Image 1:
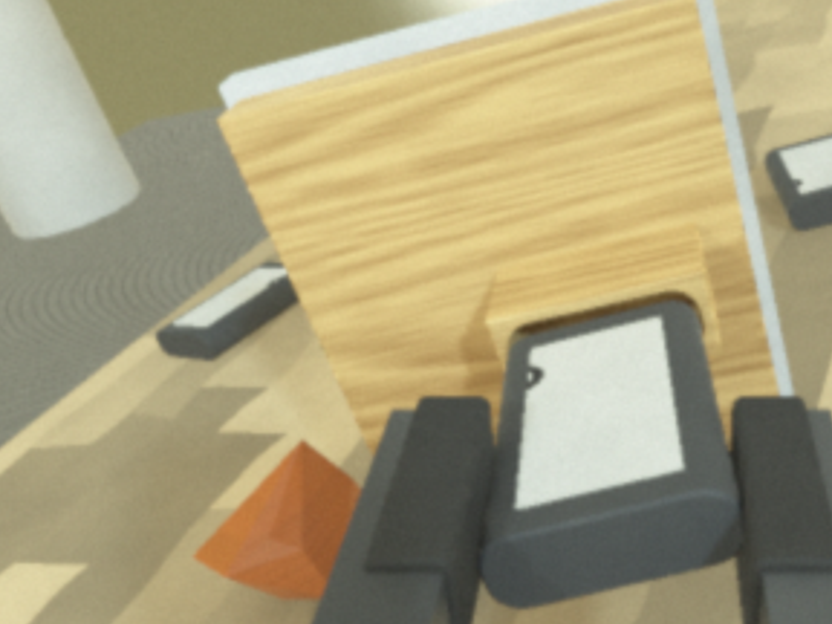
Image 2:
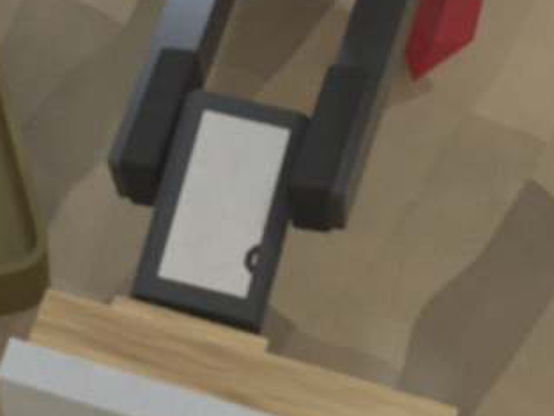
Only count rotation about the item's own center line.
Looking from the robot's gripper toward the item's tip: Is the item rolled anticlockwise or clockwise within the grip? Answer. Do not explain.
anticlockwise
